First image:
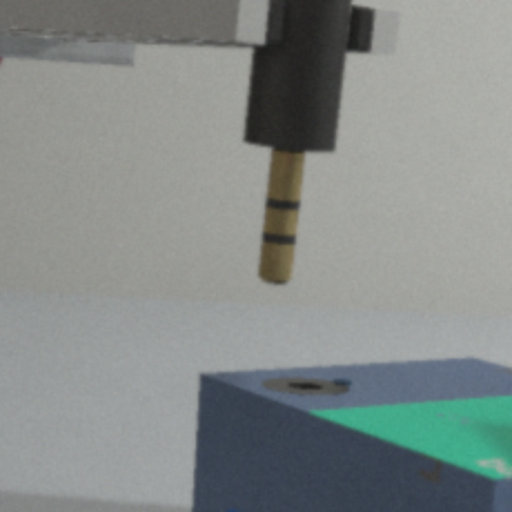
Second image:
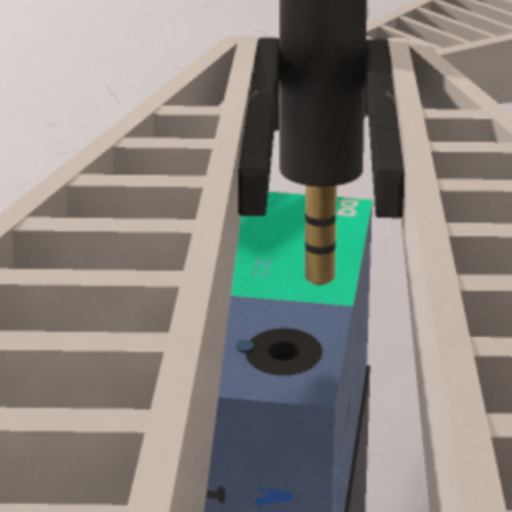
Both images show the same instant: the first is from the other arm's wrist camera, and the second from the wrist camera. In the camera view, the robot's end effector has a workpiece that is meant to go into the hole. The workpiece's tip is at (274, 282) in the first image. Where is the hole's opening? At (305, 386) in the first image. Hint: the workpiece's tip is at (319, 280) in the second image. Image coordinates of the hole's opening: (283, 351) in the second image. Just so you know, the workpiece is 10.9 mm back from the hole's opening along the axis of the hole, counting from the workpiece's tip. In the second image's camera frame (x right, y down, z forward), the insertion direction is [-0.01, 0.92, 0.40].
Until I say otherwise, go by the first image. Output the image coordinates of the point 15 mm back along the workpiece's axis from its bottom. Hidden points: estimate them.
(290, 136)

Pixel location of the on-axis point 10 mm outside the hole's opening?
(311, 291)

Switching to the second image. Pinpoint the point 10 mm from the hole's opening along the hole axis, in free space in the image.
(283, 280)

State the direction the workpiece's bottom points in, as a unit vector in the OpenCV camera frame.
[-0.01, 0.94, 0.33]

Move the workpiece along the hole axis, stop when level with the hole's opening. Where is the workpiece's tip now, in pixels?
(318, 358)

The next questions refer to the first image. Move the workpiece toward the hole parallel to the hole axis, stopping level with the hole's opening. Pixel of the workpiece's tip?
(267, 387)

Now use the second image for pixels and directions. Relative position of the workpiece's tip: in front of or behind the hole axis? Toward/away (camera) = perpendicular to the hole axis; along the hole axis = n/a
In front

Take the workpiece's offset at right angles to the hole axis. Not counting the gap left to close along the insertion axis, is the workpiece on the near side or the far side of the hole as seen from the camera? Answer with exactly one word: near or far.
near

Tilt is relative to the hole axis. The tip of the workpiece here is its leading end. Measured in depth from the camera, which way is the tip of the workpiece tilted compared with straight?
Toward the camera

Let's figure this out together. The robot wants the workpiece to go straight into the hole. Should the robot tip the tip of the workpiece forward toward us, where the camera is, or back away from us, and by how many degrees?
Back away from us, 4 degrees.

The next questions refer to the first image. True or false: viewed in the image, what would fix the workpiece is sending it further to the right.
True

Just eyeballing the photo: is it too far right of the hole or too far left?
It's too far left.
